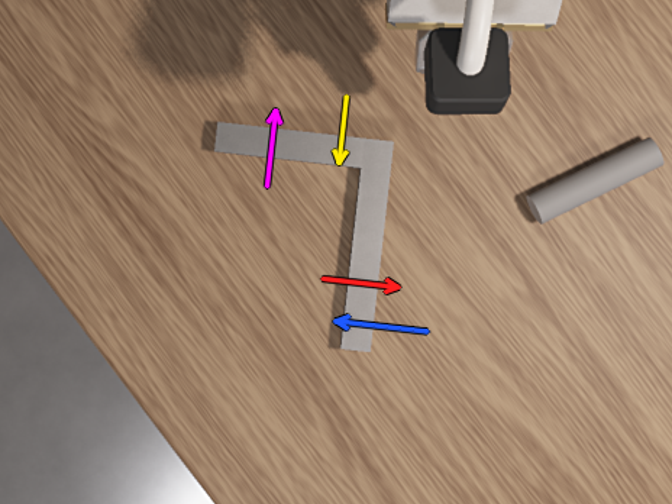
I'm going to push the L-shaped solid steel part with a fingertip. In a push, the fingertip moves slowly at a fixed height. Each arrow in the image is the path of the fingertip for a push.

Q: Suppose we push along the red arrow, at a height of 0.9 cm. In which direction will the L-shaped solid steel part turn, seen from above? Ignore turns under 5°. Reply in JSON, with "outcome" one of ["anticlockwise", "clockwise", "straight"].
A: {"outcome": "anticlockwise"}
